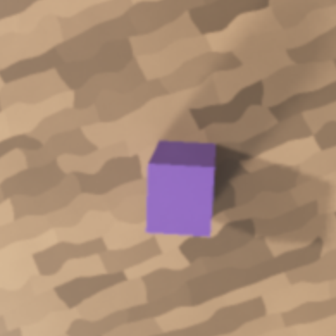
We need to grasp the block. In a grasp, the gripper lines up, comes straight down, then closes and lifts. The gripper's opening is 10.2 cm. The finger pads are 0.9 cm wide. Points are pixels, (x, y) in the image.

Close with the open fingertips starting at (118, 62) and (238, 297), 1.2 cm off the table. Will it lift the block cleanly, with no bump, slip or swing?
Yes.
